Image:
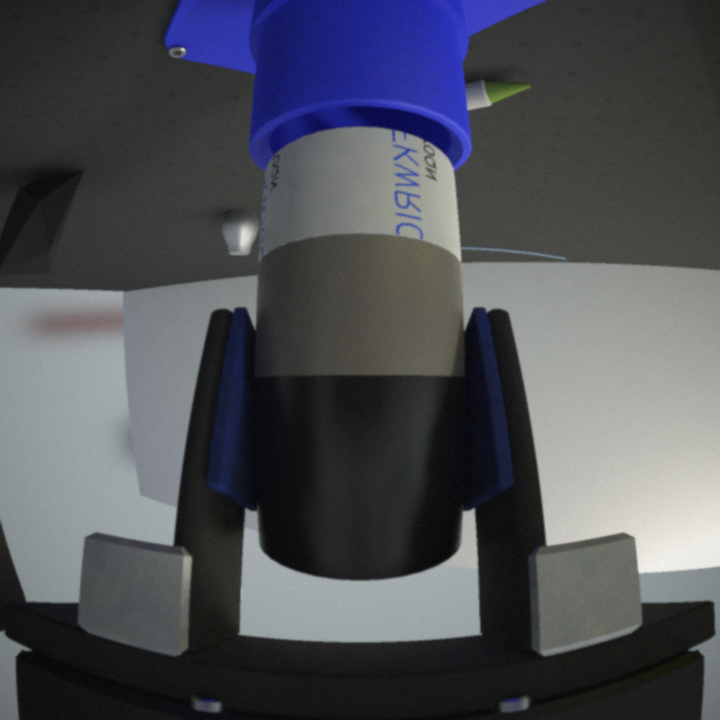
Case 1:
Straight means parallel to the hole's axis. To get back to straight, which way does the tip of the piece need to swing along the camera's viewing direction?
Toward the camera
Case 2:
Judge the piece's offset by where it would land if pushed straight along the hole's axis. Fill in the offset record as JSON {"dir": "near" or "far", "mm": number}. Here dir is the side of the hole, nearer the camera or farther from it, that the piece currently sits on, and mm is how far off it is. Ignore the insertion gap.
{"dir": "near", "mm": 2.0}
